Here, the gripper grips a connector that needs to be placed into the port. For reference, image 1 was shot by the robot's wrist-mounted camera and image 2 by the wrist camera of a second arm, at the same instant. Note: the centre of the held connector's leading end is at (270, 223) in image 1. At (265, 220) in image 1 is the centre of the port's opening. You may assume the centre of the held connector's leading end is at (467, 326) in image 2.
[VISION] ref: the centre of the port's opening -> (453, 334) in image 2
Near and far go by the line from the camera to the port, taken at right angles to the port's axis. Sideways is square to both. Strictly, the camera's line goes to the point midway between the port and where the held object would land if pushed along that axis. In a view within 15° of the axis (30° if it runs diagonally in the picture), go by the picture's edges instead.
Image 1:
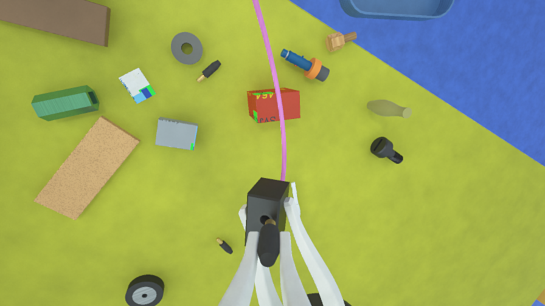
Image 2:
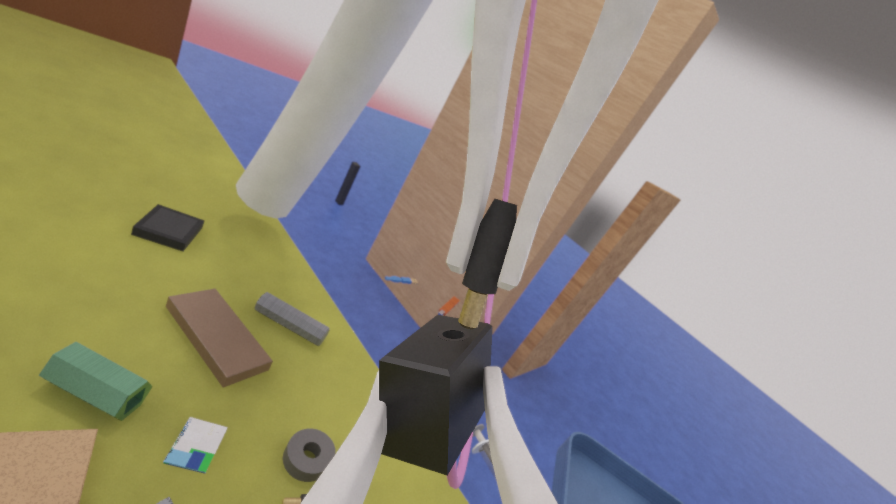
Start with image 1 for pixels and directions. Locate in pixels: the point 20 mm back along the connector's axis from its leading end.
(269, 241)

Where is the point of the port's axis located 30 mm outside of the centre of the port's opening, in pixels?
(245, 255)

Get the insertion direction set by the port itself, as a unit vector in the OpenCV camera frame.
[0.25, -0.25, 0.93]

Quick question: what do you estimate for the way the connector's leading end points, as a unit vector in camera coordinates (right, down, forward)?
[0.02, -0.13, 0.99]

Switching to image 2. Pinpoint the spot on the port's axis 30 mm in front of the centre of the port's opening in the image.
(456, 225)

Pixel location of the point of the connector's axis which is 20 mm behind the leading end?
(488, 255)

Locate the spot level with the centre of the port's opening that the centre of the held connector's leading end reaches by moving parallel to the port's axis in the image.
(466, 336)

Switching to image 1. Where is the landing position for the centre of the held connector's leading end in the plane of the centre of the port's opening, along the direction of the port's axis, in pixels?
(271, 220)

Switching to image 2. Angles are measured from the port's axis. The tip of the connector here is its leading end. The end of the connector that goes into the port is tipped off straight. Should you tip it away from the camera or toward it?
away

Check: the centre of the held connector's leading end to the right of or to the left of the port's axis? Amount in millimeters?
Right, 3.6 mm

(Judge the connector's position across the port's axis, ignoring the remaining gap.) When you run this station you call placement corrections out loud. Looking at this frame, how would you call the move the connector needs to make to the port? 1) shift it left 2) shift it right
1

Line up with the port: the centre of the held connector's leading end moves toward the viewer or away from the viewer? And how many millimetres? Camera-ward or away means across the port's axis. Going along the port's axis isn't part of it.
Away, 0.8 mm

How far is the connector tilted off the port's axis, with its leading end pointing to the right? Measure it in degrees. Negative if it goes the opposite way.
-14.7

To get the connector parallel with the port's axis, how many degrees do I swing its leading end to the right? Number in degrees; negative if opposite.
14.7
